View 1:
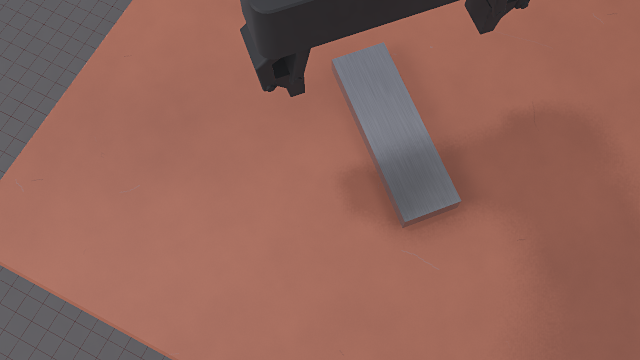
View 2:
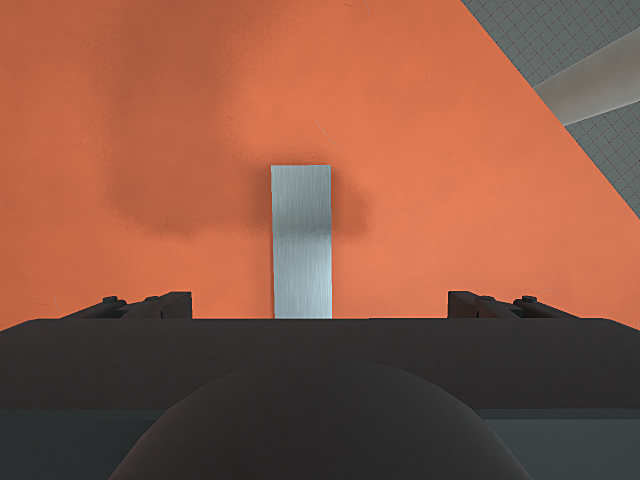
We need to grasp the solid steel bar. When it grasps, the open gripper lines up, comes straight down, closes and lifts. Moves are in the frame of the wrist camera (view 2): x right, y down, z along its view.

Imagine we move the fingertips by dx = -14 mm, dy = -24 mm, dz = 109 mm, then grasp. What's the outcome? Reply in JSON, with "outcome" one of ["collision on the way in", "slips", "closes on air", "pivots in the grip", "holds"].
{"outcome": "holds"}
